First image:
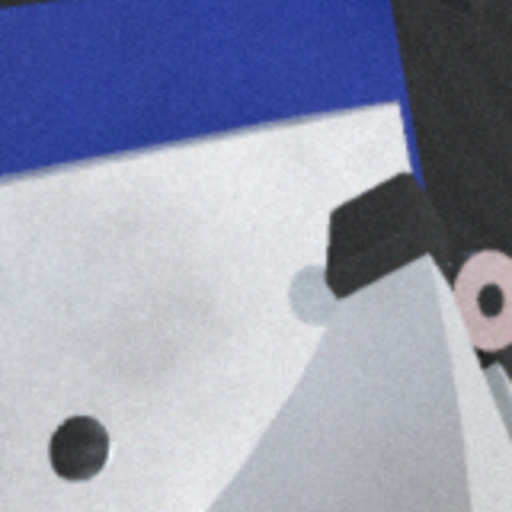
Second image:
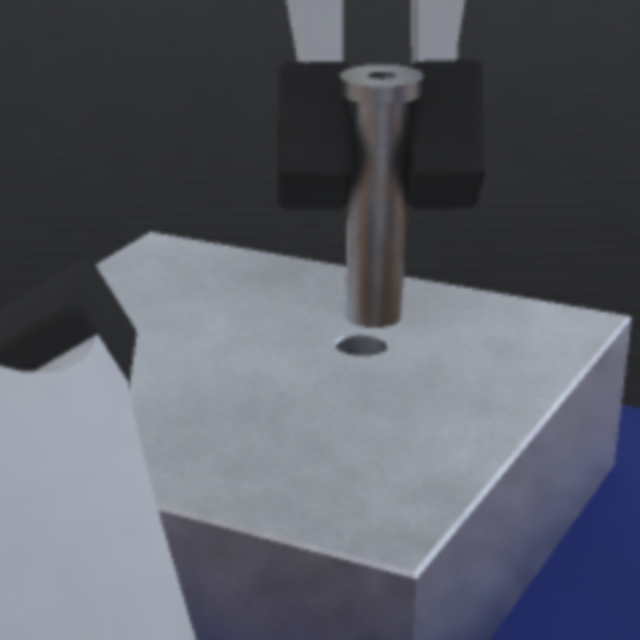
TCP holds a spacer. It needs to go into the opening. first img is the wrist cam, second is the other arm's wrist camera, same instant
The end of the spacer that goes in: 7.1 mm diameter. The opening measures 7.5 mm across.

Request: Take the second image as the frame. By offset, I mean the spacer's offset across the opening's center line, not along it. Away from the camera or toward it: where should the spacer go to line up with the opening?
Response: Away from it

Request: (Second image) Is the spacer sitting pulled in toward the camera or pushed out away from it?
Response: Pulled in toward the camera, 27.3 mm.

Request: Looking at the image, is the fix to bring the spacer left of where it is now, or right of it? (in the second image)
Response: The fix is to bring it left.

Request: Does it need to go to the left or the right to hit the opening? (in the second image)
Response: left

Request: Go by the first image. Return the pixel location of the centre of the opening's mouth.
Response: [81, 448]

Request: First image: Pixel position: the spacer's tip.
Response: [314, 294]

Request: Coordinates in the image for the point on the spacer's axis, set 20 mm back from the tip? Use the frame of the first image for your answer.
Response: [424, 298]

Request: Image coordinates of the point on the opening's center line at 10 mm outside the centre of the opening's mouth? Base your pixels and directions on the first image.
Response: [120, 458]

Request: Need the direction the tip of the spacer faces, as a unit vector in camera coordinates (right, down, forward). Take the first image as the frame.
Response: [-0.58, 0.06, 0.81]

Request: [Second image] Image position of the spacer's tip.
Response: [373, 316]

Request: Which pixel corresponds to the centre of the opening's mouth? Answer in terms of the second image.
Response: [361, 344]

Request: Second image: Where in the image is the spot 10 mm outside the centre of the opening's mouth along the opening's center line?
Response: [363, 280]

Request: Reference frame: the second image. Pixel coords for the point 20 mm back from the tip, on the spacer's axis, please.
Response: [378, 160]

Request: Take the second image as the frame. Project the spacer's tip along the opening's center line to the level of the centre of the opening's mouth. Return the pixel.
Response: [369, 430]

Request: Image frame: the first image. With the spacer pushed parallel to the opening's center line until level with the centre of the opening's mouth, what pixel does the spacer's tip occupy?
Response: [241, 291]

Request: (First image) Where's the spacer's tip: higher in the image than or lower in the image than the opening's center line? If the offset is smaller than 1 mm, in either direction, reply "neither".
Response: higher

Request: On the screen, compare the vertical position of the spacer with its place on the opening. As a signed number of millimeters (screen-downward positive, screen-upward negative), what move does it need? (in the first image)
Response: +20.5 mm

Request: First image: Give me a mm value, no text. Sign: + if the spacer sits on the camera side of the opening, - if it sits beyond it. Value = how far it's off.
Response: -18.1

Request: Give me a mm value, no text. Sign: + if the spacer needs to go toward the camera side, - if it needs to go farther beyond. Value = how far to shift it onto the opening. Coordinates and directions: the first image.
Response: 18.1
